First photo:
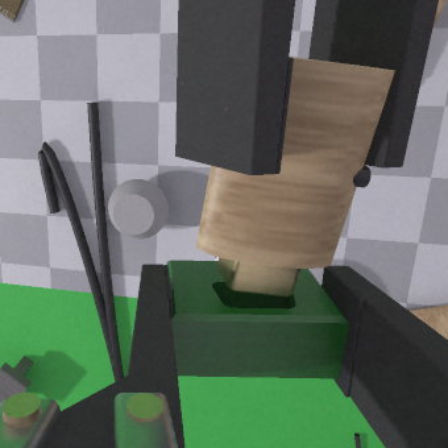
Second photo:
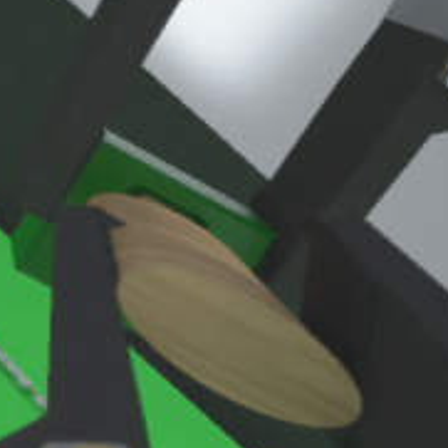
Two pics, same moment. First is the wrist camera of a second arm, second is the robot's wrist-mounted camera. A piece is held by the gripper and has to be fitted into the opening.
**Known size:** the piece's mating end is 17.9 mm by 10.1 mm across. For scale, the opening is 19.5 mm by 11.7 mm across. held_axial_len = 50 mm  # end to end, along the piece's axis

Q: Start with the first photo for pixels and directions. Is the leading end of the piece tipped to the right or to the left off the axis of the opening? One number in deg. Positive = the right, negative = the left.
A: -7
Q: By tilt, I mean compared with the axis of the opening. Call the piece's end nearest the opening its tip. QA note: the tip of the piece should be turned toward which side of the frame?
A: Right
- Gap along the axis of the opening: 3 mm
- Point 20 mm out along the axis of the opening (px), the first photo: [263, 215]
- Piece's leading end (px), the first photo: [256, 282]
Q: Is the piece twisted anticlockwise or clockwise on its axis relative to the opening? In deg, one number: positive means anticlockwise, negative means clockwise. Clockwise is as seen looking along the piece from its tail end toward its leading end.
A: 0
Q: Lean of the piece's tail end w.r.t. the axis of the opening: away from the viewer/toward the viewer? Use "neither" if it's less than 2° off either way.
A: neither
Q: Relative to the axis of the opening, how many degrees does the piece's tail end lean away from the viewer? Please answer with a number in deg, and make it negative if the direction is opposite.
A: -1
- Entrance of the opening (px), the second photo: [156, 230]
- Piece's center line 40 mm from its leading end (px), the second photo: [218, 318]
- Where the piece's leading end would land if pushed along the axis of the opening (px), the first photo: [255, 294]
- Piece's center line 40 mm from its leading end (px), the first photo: [300, 111]
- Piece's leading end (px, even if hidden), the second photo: [161, 237]
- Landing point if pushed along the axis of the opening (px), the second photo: [157, 230]
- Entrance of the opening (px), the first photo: [255, 294]
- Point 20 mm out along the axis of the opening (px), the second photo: [187, 275]
